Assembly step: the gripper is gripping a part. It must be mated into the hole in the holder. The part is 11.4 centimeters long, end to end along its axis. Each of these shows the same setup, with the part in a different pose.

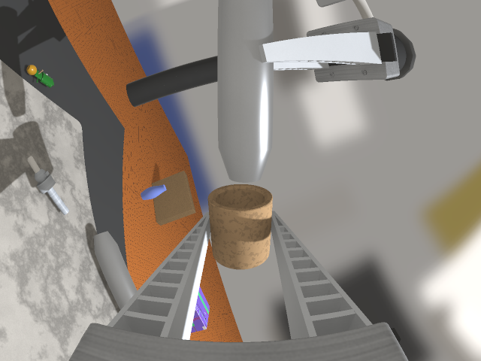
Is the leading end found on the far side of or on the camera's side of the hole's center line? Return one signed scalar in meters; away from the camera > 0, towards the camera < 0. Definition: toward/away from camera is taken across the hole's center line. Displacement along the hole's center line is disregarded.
-0.005
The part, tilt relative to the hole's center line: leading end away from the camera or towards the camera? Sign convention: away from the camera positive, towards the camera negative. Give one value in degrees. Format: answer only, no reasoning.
-2
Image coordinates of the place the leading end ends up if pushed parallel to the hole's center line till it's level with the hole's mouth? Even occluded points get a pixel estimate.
[245, 198]
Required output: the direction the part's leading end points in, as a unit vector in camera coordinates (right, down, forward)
[0.00, 0.95, 0.31]

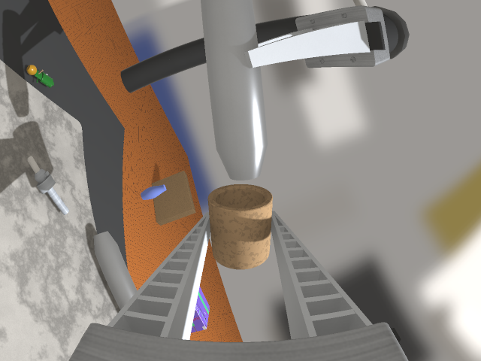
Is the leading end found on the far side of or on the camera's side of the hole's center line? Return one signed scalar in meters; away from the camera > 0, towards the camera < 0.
0.001
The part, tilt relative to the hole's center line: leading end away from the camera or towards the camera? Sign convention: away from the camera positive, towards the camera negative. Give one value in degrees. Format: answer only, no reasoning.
-3
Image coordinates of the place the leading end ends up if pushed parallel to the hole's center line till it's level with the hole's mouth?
[245, 195]
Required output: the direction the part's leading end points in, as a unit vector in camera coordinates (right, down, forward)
[0.10, 0.95, 0.30]

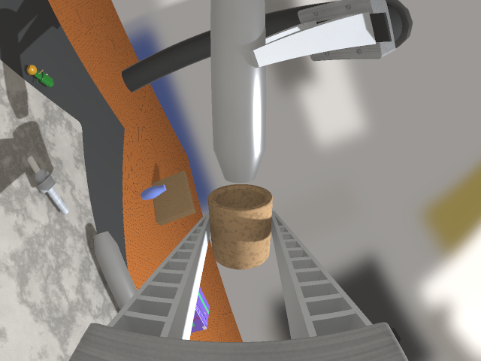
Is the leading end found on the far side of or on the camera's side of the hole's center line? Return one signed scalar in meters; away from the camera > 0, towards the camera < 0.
0.000
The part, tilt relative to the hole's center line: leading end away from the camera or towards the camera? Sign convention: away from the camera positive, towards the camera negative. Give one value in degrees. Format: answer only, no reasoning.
0
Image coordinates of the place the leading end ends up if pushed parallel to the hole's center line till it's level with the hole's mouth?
[240, 195]
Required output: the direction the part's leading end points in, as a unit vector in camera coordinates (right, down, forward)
[0.01, 0.94, 0.35]

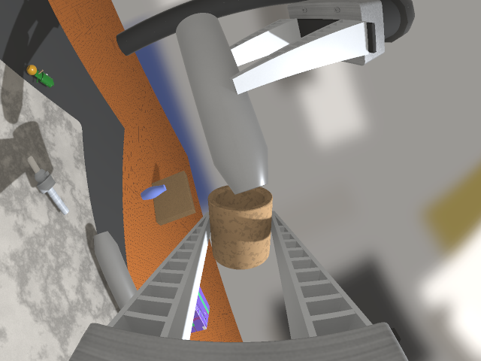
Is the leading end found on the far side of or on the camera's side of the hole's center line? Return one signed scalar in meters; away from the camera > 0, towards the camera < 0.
-0.018
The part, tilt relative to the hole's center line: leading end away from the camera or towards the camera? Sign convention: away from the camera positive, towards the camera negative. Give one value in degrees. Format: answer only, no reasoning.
-24
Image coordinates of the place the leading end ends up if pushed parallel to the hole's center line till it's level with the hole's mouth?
[251, 208]
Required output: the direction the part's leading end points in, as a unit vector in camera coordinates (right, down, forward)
[0.31, 0.95, -0.07]
